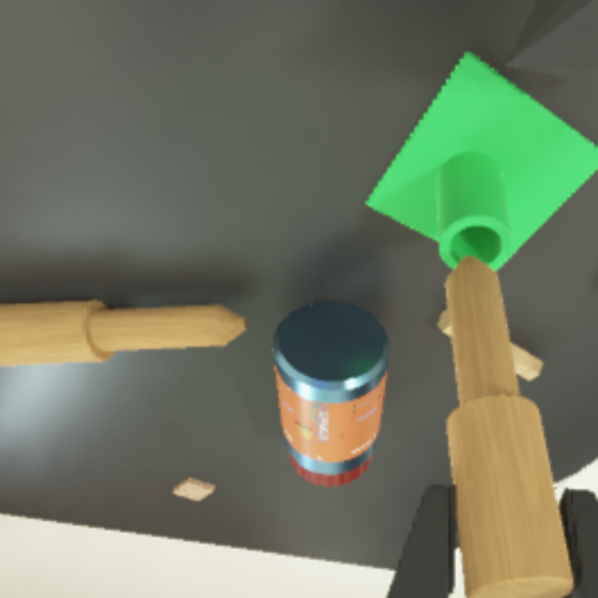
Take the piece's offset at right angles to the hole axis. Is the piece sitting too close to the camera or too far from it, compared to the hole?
Too far
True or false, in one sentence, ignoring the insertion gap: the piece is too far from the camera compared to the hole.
True, it is too far from the camera.
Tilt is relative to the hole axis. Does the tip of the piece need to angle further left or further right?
Further right
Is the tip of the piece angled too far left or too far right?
Too far left
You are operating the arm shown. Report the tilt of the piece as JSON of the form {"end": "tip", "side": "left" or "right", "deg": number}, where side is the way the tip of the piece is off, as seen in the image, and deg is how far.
{"end": "tip", "side": "left", "deg": 3}
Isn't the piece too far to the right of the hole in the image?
No
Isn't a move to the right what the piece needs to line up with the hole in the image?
Yes
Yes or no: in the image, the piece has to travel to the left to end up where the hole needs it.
No
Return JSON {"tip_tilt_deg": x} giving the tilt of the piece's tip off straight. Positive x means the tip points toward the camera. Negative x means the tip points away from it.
{"tip_tilt_deg": 2}
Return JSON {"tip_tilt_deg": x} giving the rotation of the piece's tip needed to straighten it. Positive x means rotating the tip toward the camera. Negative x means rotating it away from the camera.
{"tip_tilt_deg": -2}
